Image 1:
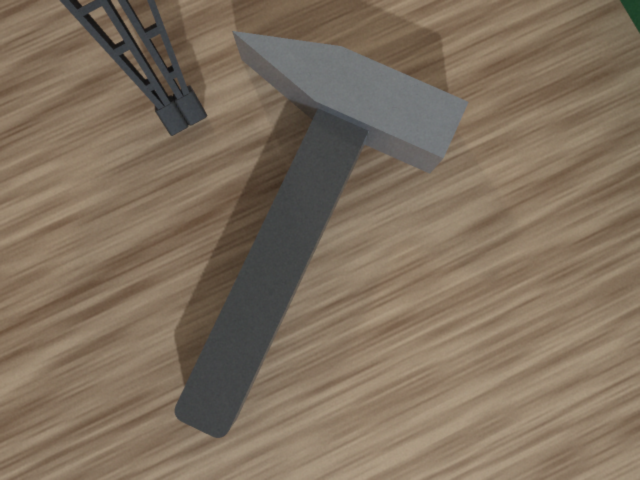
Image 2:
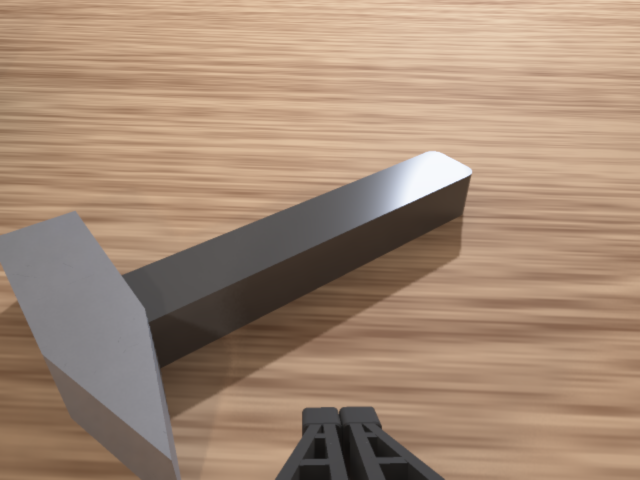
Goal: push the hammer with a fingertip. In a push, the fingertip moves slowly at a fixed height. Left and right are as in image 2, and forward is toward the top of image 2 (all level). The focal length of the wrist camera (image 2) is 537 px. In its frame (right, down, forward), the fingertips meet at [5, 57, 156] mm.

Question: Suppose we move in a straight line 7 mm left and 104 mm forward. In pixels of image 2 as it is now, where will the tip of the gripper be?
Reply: [317, 225]

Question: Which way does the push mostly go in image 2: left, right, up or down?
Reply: up

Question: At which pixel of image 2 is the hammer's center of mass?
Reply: [110, 318]

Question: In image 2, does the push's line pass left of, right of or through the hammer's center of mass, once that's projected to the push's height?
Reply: Right of it

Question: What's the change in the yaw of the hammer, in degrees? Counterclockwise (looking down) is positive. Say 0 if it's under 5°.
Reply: 21

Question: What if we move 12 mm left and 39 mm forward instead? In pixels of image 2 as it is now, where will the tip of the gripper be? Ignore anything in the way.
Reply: [300, 335]

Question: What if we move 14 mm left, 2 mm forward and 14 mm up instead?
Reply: [289, 398]

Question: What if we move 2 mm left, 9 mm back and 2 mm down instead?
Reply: [330, 468]
